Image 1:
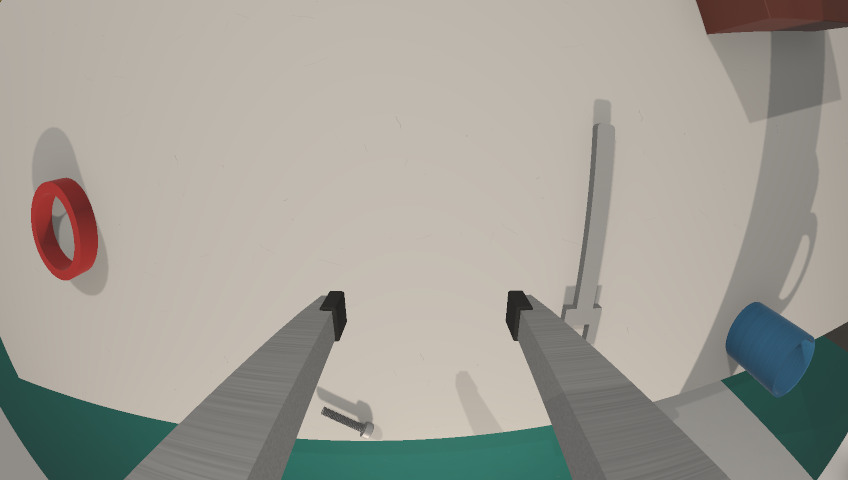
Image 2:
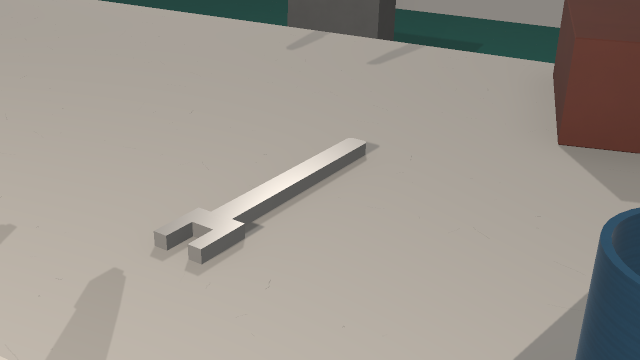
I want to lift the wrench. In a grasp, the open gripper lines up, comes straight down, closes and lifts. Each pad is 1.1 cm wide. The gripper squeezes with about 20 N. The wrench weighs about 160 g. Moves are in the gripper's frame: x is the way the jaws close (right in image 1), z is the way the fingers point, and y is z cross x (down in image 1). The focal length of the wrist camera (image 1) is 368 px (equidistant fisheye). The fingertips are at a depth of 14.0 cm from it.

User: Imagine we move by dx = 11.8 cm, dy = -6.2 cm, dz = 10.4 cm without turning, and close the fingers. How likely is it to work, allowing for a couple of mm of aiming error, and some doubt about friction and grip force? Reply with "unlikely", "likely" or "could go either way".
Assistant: could go either way

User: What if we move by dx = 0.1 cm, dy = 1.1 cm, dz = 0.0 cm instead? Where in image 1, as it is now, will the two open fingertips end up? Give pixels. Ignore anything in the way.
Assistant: [350, 331] and [506, 330]

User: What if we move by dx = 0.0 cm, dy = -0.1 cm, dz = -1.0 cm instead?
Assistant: [340, 316] and [512, 316]

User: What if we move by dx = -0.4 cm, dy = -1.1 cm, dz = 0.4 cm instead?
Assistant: [334, 276] and [495, 275]

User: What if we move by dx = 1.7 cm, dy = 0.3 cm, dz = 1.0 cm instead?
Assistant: [391, 303] and [539, 301]
